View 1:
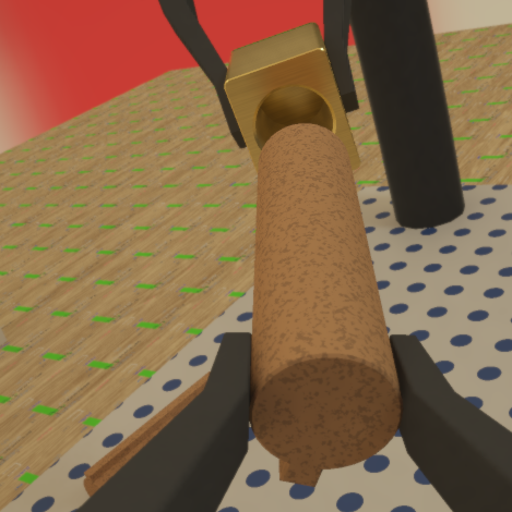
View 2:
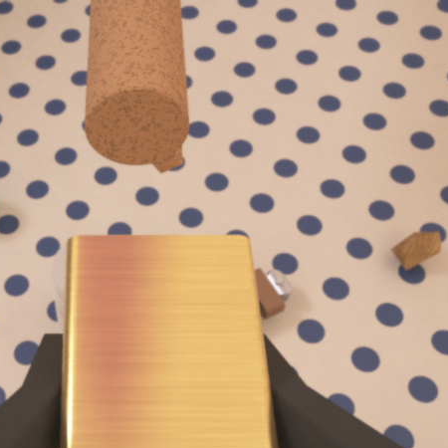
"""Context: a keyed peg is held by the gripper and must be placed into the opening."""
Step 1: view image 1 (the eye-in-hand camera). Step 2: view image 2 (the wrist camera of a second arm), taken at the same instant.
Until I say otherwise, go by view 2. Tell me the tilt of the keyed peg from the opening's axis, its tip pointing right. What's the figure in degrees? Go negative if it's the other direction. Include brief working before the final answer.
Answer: Tip at (136, 129)
50 mm back along its center line: (135, 9)
If it were straight, that would be at (132, 0)
The difference has a component of 2.9 px right
At about 3.48 px/mm, that's 2.9 / 3.48 = 0.8 mm
Its tail end leans asin(0.8 / 50) = 1° that way, so its tip points left
Answer: -1

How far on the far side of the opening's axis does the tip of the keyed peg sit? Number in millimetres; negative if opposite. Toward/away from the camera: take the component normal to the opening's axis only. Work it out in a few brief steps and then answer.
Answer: View 2: tip at (136, 129), opening at (152, 292)
View 1: tip at (304, 166), opening at (294, 126)
Let g be the gap along the axis, d the offset away from view 2's camera, and s the offset to the right in view 2
s ≈ -2.0 mm
In view 2 it looks 40.8 mm out along the axis: 0.86 g - 0.51 d = 40.8
In view 1 it looks 11.5 mm out along the axis: 0.29 g + 0.94 d + 0.16 s = 11.5
Solving: g = 46.4 mm, d = -1.7 mm
Answer: -1.7

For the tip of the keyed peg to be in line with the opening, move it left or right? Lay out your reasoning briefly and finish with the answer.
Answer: Tip at (136, 129), opening at (152, 292)
Gap along the axis ≈ 46.3 mm
Pushed straight in, it lands at (142, 288)
Its miss has a component of 9.5 px left
Scale that way ≈ 4.64 px/mm
Offset = 9.5 / 4.64 = 2.0 mm
Answer: right

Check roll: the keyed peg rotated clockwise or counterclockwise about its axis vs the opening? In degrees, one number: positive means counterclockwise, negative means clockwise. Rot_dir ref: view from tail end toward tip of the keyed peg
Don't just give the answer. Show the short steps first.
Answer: Across its tip, its midline runs from (96, 150) to (180, 108)
Matched to the opening, that would run from (86, 128) to (186, 130)
So it's rolled about 35° clockwise
Answer: -35

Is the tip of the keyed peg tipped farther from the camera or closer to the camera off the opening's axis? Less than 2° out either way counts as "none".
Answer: closer

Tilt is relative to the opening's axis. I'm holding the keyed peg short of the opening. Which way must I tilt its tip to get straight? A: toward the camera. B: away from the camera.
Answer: B
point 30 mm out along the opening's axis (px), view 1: (297, 155)
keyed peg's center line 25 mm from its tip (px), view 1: (307, 205)
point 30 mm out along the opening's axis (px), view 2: (147, 185)
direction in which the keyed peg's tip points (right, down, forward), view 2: [-0.02, 0.82, -0.57]
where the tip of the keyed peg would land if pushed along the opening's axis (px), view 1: (298, 119)
